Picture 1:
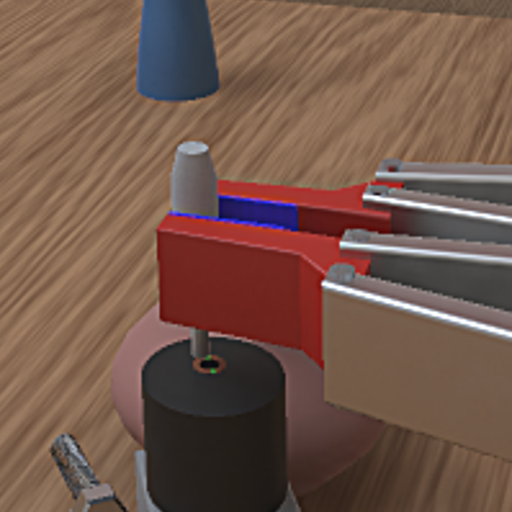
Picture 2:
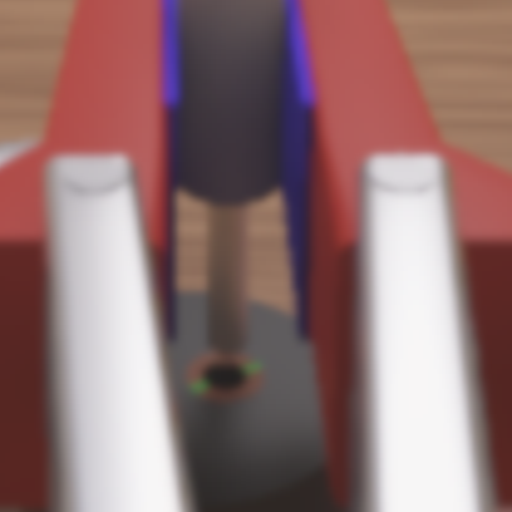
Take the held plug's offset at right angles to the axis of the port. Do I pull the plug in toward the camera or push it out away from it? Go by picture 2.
Pull it in toward the camera, 2.1 mm.
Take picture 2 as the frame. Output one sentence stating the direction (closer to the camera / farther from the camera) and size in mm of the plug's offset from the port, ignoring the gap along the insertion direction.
The plug is 2.1 mm farther from the camera.
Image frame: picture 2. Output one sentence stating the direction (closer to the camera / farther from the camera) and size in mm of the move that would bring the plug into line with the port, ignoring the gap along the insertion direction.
Move it 2.1 mm closer to the camera.
